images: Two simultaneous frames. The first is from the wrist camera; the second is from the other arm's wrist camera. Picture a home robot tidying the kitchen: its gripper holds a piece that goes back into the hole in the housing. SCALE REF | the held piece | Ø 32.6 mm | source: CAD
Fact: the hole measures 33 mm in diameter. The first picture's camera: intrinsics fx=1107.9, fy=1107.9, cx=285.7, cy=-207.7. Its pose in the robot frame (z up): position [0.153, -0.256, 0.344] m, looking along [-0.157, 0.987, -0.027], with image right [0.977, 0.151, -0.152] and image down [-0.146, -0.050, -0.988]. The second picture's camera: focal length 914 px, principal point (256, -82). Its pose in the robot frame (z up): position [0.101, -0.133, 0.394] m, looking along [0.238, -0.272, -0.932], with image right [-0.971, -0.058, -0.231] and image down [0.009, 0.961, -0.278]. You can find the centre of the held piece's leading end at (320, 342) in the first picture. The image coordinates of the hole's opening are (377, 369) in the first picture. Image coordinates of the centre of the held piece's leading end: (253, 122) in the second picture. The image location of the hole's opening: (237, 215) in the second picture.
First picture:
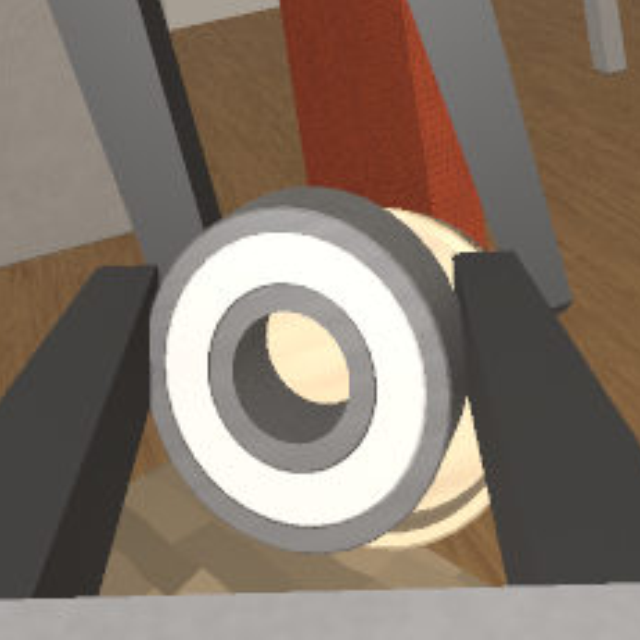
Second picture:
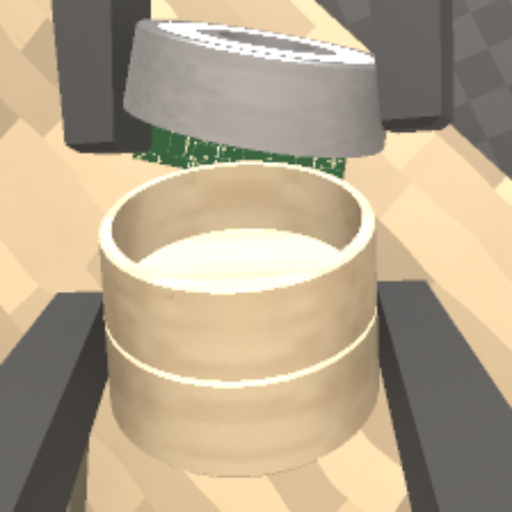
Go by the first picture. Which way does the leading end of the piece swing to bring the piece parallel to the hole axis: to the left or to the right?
left

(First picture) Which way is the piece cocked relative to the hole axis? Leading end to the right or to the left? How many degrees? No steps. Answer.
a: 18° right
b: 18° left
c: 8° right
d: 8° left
c

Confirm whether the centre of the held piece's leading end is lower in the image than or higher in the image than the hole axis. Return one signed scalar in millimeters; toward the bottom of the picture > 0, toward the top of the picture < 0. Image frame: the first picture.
-4

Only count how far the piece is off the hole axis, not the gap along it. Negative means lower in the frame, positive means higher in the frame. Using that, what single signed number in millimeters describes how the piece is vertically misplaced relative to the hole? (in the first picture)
+4 mm

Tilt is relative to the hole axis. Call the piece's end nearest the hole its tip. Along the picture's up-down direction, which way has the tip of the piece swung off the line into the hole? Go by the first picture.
Upward

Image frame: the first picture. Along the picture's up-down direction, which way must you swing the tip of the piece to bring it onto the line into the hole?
Downward
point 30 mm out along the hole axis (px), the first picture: (337, 405)
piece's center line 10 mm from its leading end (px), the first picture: (290, 376)
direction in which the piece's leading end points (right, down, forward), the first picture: [0.33, 0.12, 0.94]
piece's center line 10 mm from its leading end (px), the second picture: (266, 42)
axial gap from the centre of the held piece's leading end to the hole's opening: 15 mm
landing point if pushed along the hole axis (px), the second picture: (258, 233)
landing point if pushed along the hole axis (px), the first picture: (341, 331)

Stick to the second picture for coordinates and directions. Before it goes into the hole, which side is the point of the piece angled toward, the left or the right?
It's angled toward the left.
